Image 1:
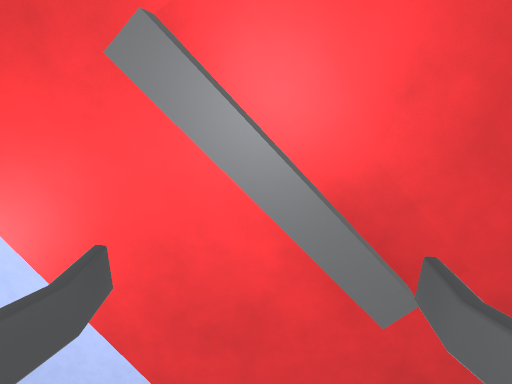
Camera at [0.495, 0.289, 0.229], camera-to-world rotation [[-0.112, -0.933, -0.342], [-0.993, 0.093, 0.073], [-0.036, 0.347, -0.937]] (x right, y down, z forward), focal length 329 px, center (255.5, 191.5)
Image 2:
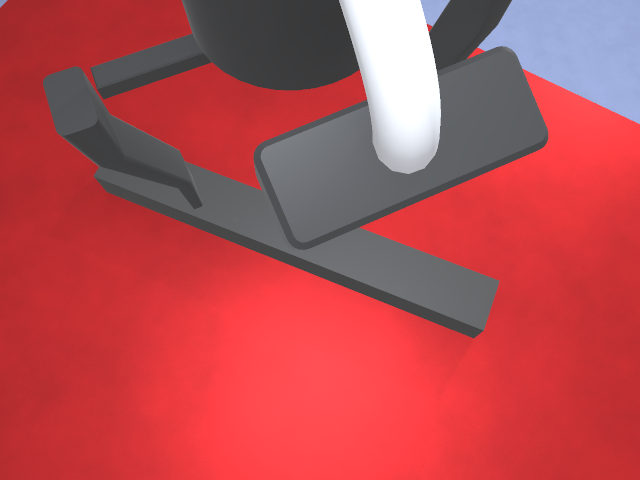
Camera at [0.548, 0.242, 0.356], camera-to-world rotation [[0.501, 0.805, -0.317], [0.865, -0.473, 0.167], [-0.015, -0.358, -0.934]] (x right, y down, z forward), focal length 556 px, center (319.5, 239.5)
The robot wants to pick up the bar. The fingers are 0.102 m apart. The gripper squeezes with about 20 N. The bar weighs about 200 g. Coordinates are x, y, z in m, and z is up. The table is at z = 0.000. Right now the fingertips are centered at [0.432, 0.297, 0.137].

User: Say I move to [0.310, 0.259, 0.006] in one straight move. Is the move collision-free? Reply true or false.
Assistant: false

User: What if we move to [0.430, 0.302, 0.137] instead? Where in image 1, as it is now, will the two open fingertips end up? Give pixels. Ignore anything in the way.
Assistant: [98, 275] and [403, 287]
